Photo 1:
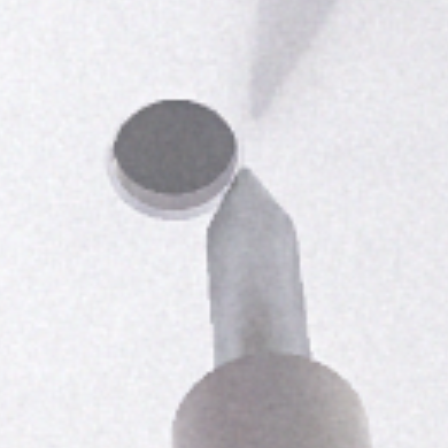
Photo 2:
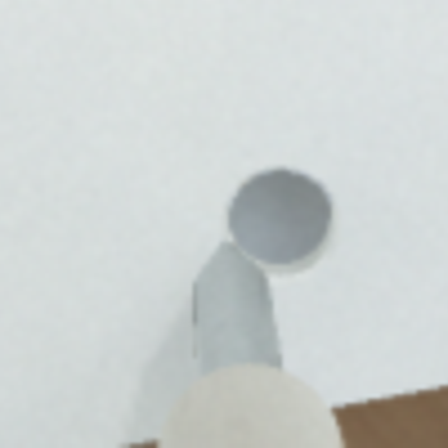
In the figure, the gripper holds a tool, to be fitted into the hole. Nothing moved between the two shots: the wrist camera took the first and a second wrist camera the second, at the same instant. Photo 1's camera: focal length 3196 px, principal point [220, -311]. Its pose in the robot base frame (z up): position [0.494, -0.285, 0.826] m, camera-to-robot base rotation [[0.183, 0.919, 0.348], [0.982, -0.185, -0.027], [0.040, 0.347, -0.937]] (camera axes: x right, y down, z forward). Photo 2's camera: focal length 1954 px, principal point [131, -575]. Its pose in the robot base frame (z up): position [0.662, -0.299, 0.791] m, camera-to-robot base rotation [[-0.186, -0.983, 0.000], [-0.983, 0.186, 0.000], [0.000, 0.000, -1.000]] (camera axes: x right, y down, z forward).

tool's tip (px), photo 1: [244, 172]
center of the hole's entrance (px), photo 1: [175, 158]
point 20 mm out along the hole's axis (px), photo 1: [183, 317]
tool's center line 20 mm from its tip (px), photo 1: [260, 334]
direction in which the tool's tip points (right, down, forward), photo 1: [-0.04, -0.35, 0.94]
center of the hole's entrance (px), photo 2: [281, 226]
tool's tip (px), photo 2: [225, 245]
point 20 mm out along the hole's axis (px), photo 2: [303, 344]
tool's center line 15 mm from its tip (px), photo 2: [236, 334]
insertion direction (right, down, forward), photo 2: [0.00, 0.00, 1.00]
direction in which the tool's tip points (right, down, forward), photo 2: [0.00, 0.00, 1.00]
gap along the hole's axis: 2.7 mm
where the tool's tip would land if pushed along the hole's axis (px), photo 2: [224, 230]
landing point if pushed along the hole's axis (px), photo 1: [242, 152]
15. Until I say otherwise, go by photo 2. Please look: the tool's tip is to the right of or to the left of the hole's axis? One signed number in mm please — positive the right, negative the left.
-4.5
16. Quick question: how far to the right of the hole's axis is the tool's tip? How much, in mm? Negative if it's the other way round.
-4.5
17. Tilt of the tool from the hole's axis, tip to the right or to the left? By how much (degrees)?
0 degrees
